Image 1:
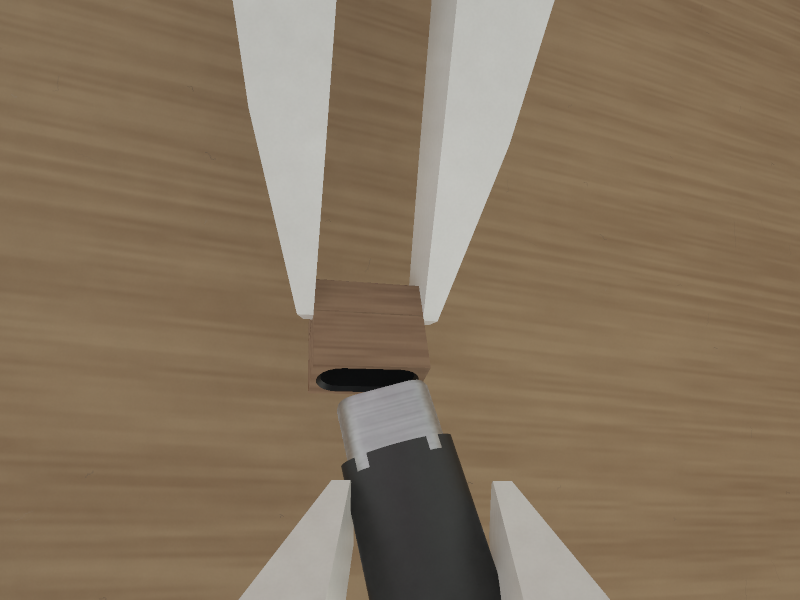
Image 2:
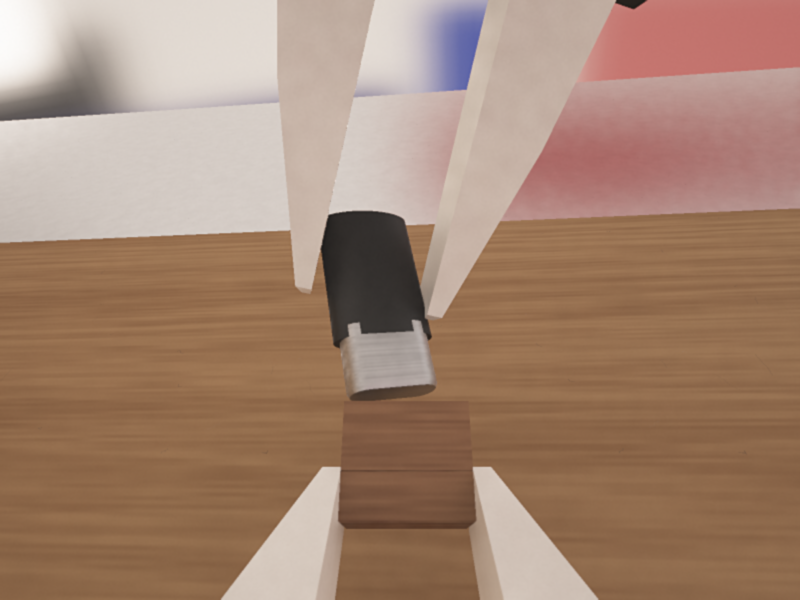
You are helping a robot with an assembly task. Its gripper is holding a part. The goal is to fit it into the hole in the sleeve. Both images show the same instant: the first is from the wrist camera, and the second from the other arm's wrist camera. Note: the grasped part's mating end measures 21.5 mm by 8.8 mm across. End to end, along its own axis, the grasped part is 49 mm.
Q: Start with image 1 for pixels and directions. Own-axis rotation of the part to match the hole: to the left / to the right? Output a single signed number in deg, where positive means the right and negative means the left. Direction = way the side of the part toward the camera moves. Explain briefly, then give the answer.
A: Across its tip, its midline runs from (338, 406) to (423, 384)
Matched to the hole, that would run from (338, 402) to (422, 388)
So it's rolled about 15° to the left
So: +15
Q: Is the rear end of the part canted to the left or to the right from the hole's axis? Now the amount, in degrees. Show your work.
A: Tip at (381, 395)
30 mm back along its center line: (419, 531)
If it were straight, that would be at (392, 535)
The difference has a component of 26.8 px to the right
At about 5.08 px/mm, that's 26.8 / 5.08 = 5.3 mm
Its rear end leans asin(5.3 / 30) = 10° that way, so its tip points to the left
So: right, 10°
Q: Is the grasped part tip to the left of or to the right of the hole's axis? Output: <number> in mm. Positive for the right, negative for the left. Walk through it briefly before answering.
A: Tip at (381, 395), hole at (368, 380)
Gap along the axis ≈ 3.9 mm
Pushed straight in, it lands at (380, 380)
Its miss has a component of 12.4 px to the right
Scale that way ≈ 4.29 px/mm
Offset = 12.4 / 4.29 = 2.9 mm
So: +2.9
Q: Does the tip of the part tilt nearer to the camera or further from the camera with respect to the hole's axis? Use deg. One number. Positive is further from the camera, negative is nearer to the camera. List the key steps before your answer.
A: If it were straight, the part would be seen about 65° from end-on
It's seen about 67° from end-on
Its rear end leans 67 - 65 = 2° further from the camera, so its tip points nearer to the camera
So: -2
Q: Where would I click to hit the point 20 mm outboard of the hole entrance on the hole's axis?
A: (373, 466)
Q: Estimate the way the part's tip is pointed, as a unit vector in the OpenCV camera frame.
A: [-0.27, -0.80, 0.53]
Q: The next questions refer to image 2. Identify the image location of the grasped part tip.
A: (393, 393)
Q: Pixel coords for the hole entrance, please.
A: (406, 410)
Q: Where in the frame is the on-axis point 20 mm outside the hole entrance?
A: (405, 330)
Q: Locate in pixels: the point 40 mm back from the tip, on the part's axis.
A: (367, 250)
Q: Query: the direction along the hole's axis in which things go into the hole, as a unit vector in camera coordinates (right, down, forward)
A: [0.00, 0.88, -0.48]
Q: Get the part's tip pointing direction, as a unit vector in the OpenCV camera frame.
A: [0.18, 0.86, -0.47]
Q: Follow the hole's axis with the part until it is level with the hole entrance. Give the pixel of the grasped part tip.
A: (393, 409)
